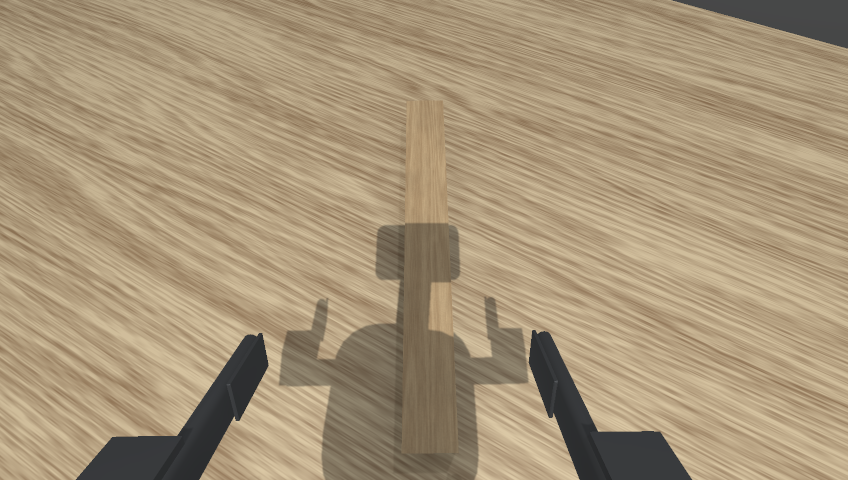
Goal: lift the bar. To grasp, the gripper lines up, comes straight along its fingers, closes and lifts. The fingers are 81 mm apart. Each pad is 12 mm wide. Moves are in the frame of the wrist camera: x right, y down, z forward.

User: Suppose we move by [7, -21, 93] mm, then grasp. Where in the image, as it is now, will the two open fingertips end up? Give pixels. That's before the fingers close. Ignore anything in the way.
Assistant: [347, 263] and [497, 262]

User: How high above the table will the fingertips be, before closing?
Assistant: 19 mm

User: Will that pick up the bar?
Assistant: Yes.

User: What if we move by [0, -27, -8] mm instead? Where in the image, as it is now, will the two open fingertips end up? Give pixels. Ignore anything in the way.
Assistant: [255, 263] and [537, 260]

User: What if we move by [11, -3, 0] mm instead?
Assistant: [302, 340] and [567, 337]

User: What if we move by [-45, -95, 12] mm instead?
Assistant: [145, 56] and [386, 53]

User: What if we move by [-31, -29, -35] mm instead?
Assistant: [62, 262] and [433, 258]
